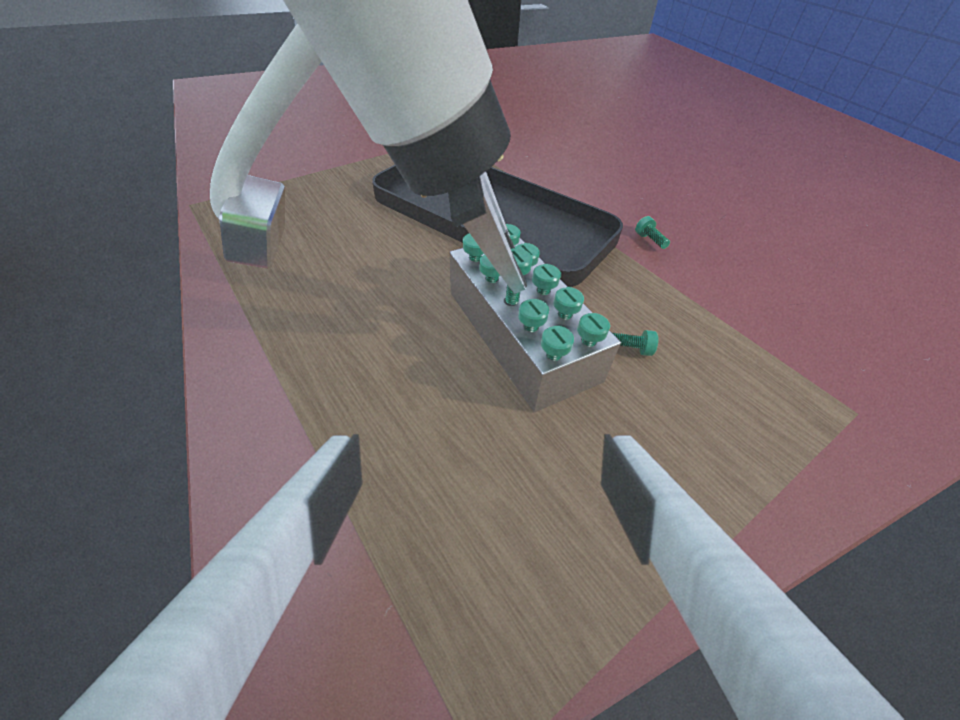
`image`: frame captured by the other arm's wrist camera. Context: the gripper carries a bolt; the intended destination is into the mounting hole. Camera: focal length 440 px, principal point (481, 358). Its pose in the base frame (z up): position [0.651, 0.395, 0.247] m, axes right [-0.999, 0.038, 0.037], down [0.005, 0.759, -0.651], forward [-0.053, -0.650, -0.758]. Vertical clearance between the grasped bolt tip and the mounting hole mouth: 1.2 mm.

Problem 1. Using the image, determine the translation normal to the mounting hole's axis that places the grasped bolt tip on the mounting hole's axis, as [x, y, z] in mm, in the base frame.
[1.0, -0.2, 0.0]
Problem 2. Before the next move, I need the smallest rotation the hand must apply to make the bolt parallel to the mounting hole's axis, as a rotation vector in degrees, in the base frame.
[-1, 0, 0]
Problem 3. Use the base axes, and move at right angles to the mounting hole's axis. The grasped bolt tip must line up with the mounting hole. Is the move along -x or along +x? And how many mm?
1.0 mm +x
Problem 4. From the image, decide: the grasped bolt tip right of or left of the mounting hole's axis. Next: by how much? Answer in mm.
1.0 mm right
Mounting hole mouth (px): (510, 301)
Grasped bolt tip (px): (512, 300)
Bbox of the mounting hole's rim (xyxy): [503, 296, 518, 306]
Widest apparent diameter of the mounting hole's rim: 15 px
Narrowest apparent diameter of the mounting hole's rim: 10 px
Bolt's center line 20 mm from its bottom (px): (515, 276)
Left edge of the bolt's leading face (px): (505, 299)
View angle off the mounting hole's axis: 48°
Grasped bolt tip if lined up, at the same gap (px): (510, 299)
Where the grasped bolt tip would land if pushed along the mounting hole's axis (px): (512, 301)
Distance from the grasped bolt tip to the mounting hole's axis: 1.0 mm
